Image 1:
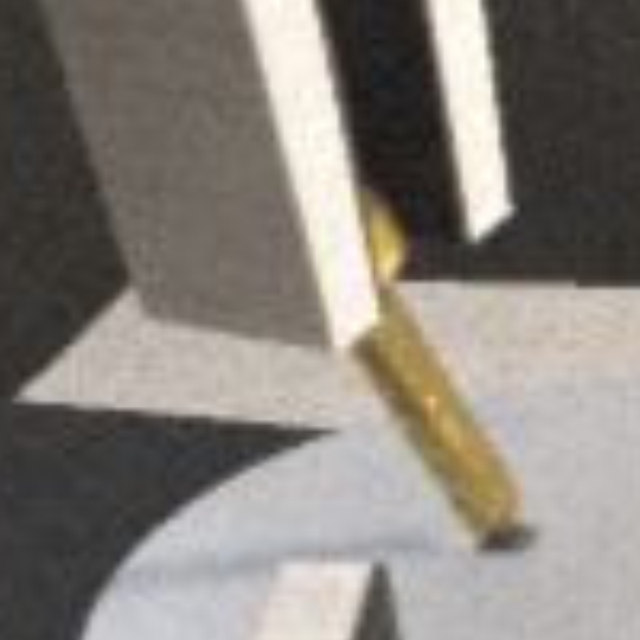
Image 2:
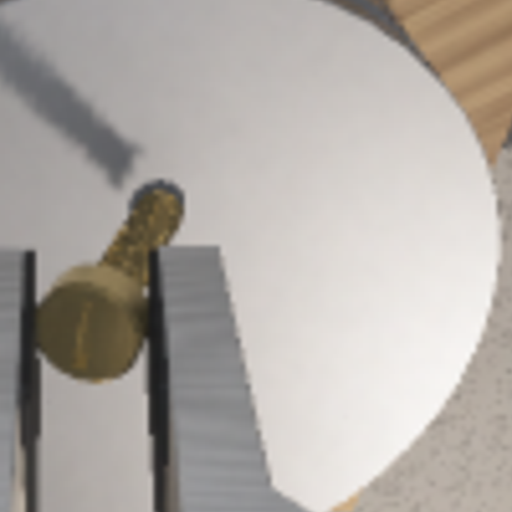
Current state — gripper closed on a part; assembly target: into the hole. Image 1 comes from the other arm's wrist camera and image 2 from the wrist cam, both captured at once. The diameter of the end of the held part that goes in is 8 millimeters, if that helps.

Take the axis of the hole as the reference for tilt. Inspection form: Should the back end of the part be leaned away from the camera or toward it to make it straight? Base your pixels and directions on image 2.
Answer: The back end should be leaned 18° away from the camera.
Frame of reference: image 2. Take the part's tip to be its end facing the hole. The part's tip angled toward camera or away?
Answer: away
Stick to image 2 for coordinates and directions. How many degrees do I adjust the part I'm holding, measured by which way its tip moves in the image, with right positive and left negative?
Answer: -20°
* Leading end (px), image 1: [492, 510]
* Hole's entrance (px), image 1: [502, 537]
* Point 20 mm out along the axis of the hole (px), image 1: [489, 380]
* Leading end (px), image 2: [159, 212]
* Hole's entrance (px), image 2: [157, 205]
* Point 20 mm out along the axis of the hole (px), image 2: [181, 276]
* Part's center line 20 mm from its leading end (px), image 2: [129, 263]
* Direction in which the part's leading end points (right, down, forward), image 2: [0.28, -0.46, 0.84]
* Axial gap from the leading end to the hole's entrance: 3 mm
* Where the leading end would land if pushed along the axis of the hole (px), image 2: [155, 200]
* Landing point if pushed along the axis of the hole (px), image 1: [495, 536]
